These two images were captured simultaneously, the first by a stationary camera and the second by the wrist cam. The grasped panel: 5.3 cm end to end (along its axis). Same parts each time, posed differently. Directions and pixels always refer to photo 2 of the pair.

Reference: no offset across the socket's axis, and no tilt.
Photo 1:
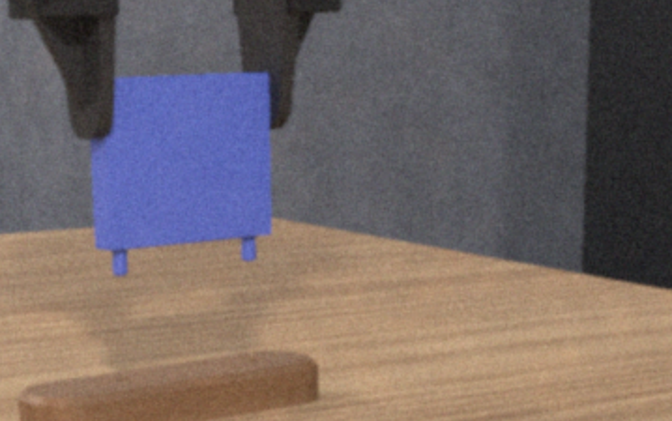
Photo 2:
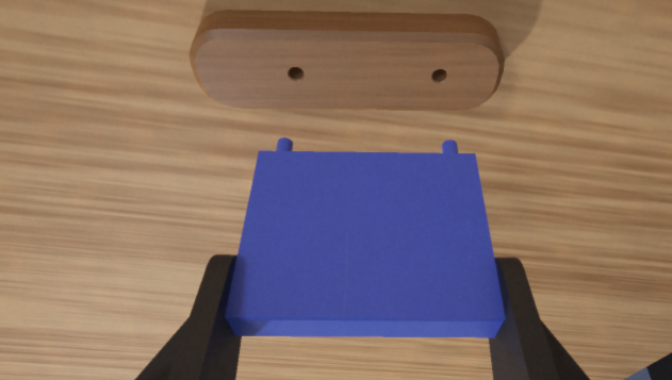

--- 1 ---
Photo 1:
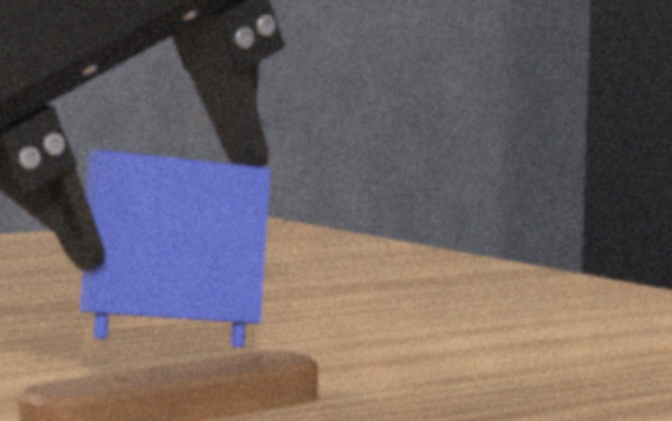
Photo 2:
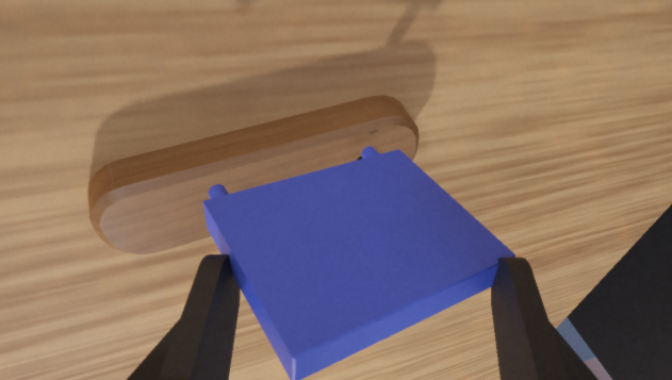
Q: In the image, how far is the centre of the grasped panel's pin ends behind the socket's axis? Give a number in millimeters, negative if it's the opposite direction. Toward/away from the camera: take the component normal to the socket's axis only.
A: -10.5
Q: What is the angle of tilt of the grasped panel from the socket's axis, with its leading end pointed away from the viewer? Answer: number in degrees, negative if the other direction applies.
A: +4
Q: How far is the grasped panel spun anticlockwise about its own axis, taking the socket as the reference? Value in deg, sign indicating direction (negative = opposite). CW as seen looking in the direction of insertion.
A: -10
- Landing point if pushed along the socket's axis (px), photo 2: [290, 153]
